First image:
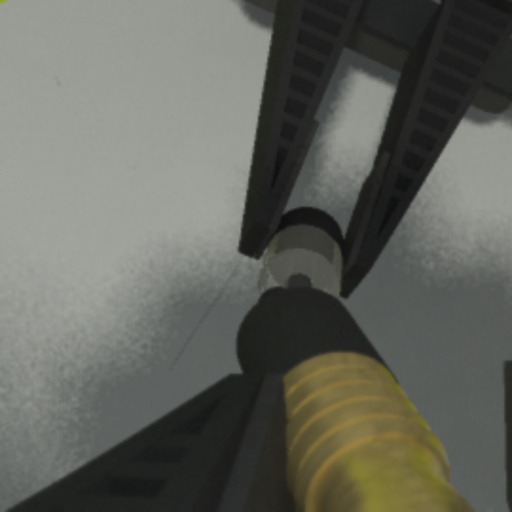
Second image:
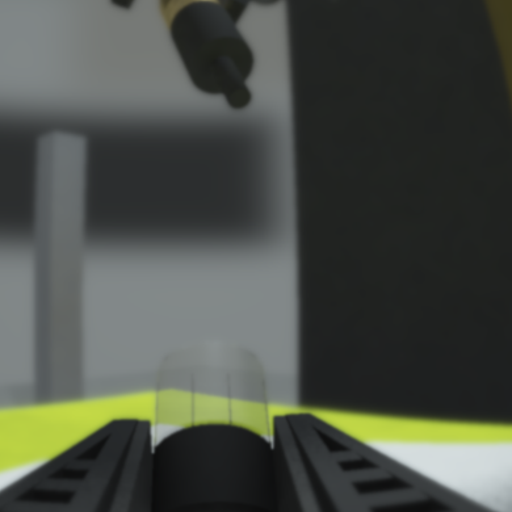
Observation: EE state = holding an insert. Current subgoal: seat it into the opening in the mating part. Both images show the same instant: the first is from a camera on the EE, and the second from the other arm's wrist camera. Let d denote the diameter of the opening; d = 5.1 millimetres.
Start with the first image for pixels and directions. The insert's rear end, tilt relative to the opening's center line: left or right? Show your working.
Tip at (276, 303)
30 mm back along its center line: (339, 424)
If it were straight, that would be at (246, 440)
The difference has a component of 88.9 px right
At about 10.92 px/mm, that's 88.9 / 10.92 = 8.1 mm
Its rear end leans asin(8.1 / 30) = 16° that way, so its tip points left
=> Right
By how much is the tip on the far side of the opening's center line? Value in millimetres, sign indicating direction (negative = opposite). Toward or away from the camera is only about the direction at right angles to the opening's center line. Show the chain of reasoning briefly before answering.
The first image: tip at (276, 303), opening at (298, 287)
The second image: tip at (240, 99), opening at (210, 374)
Let g be the gap along the axis, d the offset away from the first image's camera, and s the offset to the right in the first image
s ≈ -2.8 mm
In the first image it looks 2.5 mm out along the axis: 0.42 g + 0.91 d + 0.02 s = 2.5
In the second image it looks 48.4 mm out along the axis: 0.8 g - 0.59 d + 0.14 s = 48.4
Solving: g = 47.0 mm, d = -18.9 mm
=> -18.9
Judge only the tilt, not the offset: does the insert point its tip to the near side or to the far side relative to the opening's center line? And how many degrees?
6 deg to the far side
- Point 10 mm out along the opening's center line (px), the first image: (294, 311)
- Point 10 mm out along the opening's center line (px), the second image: (208, 321)
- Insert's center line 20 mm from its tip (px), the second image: (210, 45)
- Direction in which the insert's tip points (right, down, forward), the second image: [0.25, 0.67, -0.70]
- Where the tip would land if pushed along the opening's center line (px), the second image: (267, 280)
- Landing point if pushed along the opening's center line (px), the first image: (302, 186)
